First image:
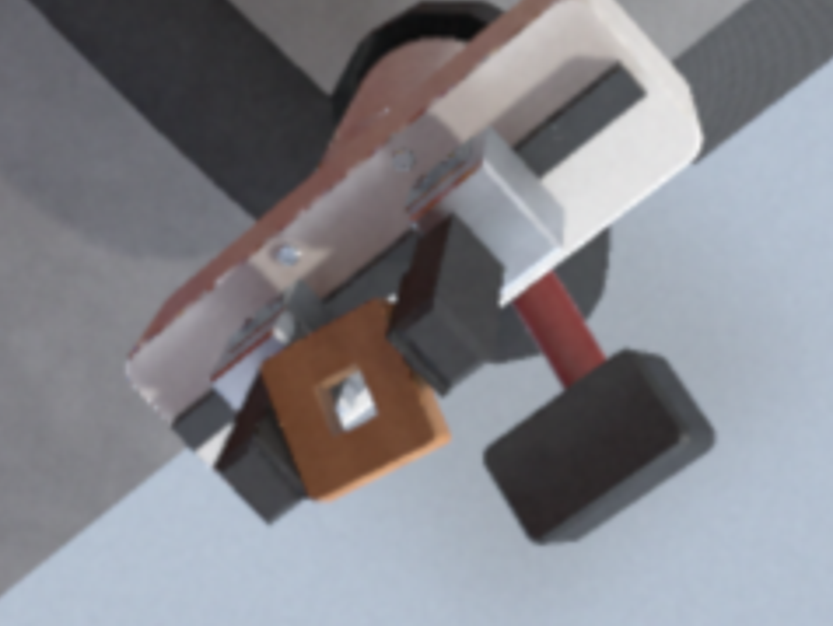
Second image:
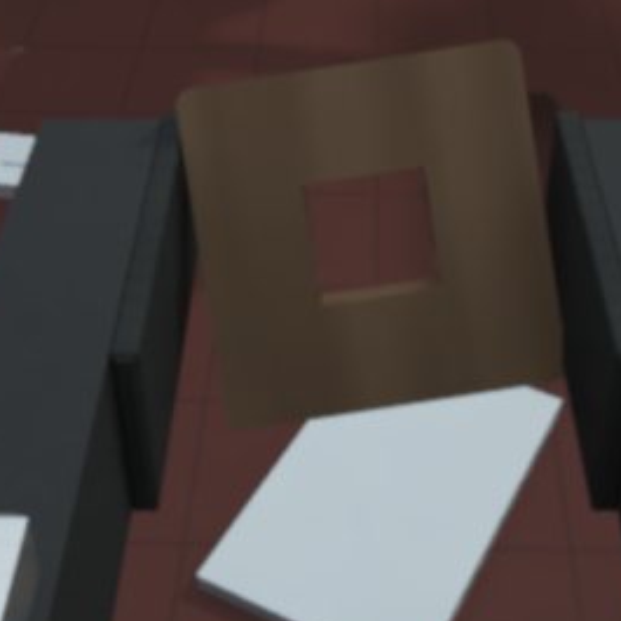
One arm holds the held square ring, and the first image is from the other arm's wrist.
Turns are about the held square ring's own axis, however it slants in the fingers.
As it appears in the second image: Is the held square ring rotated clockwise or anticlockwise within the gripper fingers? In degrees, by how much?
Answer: 9° anticlockwise
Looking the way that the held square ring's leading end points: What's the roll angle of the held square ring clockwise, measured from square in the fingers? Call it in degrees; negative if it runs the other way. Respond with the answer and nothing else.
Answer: -9
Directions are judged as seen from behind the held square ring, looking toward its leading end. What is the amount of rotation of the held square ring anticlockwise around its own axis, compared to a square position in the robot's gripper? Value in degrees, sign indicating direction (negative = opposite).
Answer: +9
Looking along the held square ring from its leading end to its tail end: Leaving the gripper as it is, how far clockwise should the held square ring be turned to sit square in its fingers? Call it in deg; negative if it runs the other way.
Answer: -9
